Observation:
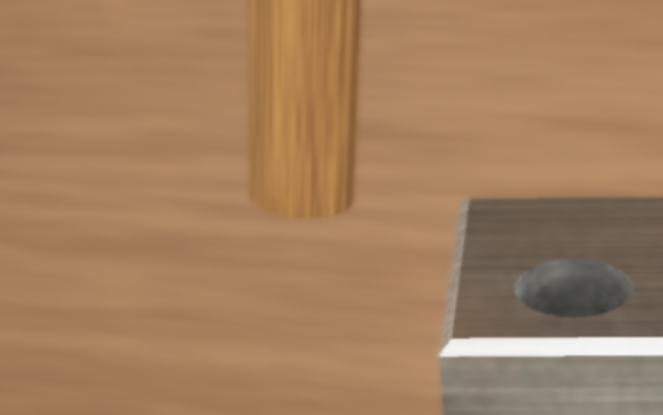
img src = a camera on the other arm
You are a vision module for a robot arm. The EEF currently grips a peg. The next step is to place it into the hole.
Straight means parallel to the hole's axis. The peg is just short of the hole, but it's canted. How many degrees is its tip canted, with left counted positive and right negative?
+8°

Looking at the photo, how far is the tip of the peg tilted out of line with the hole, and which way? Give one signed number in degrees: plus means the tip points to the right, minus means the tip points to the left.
-8°

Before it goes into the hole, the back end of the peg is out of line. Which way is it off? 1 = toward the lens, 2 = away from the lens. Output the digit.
2

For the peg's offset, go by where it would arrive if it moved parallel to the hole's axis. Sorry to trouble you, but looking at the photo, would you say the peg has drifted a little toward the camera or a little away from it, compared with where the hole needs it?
away

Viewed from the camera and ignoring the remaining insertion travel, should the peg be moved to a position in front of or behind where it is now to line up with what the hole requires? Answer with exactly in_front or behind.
in_front

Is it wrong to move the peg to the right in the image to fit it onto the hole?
No

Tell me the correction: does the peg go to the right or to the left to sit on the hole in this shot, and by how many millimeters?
To the right, 21 millimeters

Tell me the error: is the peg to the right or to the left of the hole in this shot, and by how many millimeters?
To the left, 21 millimeters
